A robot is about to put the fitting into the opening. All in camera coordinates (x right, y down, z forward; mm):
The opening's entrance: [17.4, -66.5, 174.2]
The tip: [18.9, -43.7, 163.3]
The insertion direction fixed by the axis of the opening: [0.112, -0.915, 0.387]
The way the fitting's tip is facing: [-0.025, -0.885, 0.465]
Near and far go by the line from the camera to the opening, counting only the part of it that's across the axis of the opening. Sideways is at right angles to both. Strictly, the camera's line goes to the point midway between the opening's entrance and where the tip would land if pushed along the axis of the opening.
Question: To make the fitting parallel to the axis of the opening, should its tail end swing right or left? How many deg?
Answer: left, 8.0°
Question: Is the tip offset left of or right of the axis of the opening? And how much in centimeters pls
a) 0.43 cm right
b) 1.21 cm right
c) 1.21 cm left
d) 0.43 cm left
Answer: a
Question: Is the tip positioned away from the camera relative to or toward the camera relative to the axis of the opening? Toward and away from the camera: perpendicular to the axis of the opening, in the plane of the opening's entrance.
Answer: toward
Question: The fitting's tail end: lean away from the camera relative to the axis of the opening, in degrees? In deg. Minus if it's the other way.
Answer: -4.6
